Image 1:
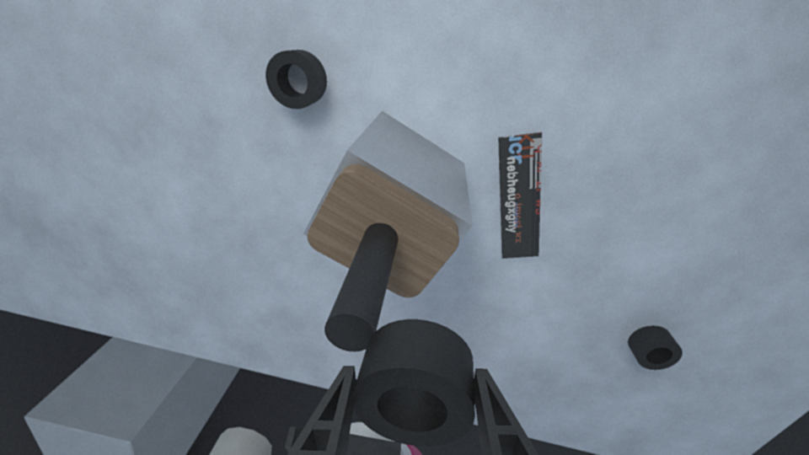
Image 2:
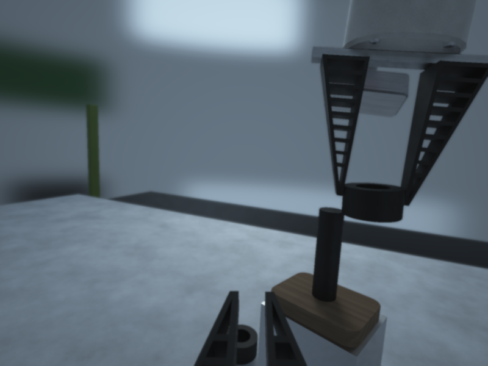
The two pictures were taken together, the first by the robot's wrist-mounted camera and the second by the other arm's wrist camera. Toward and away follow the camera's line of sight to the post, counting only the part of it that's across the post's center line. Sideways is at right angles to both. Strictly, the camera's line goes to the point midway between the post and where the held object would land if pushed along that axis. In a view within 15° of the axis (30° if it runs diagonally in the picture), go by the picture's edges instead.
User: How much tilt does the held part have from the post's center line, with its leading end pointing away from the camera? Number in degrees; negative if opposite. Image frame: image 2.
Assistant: +1.2

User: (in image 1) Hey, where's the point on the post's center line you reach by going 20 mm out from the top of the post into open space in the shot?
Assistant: [330, 389]

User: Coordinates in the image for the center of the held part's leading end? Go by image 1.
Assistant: [418, 358]

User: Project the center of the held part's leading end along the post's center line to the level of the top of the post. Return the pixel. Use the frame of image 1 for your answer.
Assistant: [419, 356]

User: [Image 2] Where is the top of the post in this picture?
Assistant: [331, 210]

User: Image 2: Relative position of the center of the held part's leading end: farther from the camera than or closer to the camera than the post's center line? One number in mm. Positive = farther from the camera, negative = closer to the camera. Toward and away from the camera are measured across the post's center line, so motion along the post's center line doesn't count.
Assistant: -4

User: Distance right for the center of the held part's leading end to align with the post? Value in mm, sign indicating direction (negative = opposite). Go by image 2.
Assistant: -23

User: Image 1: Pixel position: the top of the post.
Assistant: [349, 333]

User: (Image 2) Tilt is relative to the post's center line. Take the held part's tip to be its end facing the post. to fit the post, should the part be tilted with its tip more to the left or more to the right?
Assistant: left

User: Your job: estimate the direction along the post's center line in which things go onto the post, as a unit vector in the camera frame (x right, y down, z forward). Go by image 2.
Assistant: [-0.05, 0.99, 0.14]

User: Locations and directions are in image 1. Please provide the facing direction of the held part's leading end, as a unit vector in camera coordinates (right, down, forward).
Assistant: [0.14, -0.49, 0.86]

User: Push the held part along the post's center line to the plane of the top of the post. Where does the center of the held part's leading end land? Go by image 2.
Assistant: [370, 216]

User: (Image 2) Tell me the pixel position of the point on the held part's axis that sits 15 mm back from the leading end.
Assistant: [372, 190]

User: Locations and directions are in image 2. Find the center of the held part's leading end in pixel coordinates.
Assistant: [370, 214]
